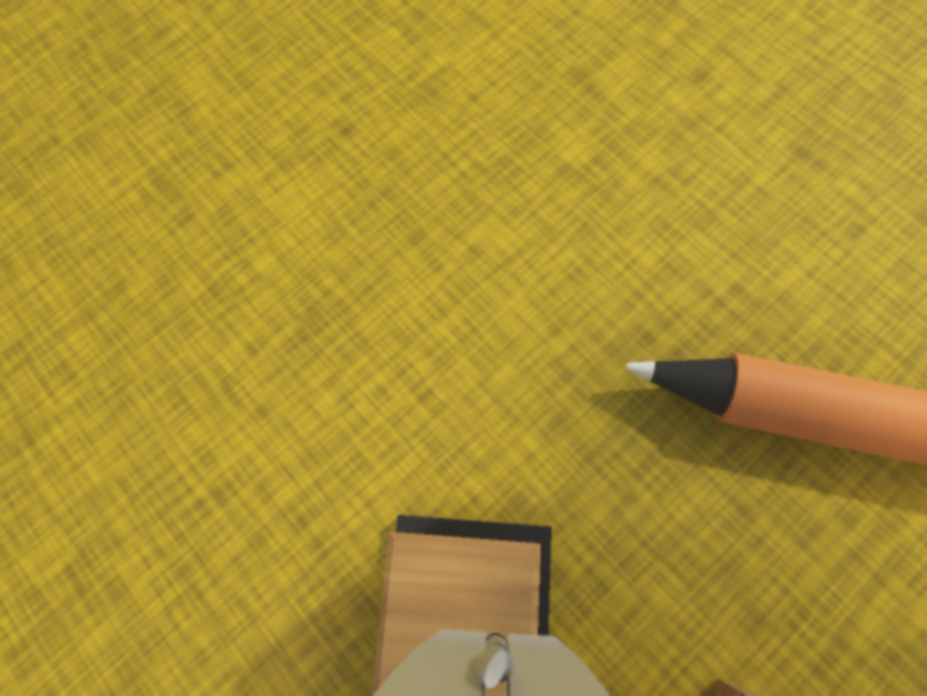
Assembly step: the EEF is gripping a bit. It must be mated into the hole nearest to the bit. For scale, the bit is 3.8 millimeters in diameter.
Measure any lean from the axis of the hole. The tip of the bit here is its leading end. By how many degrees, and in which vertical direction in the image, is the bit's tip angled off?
5° down
